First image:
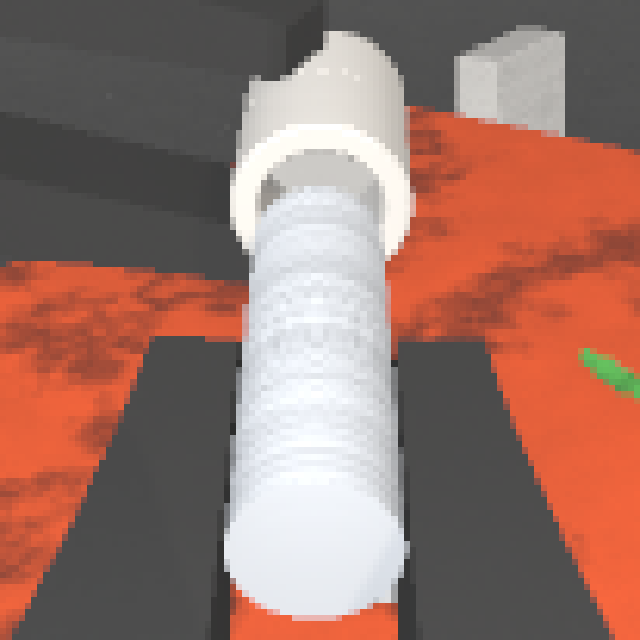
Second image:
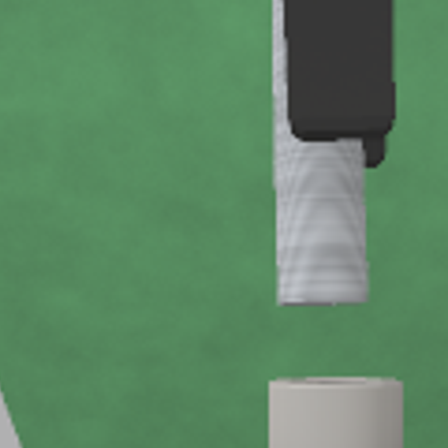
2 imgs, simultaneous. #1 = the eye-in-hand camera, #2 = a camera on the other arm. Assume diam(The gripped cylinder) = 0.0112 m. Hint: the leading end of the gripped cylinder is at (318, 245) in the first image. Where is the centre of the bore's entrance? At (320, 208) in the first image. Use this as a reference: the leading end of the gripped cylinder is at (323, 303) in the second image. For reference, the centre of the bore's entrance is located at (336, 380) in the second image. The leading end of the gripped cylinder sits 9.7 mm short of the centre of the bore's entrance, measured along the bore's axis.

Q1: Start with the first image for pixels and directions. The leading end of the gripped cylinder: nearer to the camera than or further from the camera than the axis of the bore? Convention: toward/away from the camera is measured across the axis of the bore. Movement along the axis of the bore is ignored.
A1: nearer
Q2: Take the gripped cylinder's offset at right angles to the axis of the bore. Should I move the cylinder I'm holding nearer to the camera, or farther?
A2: I should move it farther.
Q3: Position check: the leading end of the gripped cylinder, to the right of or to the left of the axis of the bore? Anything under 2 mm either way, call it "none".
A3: none
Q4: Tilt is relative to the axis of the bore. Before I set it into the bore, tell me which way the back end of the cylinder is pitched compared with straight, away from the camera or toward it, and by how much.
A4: Toward the camera by 2°
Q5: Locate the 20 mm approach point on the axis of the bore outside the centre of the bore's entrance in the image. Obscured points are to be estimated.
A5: (315, 326)
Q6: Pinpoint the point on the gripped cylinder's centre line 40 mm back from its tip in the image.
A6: (315, 545)
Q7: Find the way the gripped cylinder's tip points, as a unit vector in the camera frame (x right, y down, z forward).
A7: [0.04, -0.41, 0.91]
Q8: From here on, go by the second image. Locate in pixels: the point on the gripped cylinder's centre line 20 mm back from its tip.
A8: (318, 146)
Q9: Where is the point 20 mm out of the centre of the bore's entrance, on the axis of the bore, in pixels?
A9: (336, 220)
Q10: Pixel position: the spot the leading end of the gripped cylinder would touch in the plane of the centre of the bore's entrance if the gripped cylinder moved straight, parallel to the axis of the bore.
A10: (323, 380)
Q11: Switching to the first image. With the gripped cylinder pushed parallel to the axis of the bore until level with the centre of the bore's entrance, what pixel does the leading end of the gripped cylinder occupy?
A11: (320, 193)
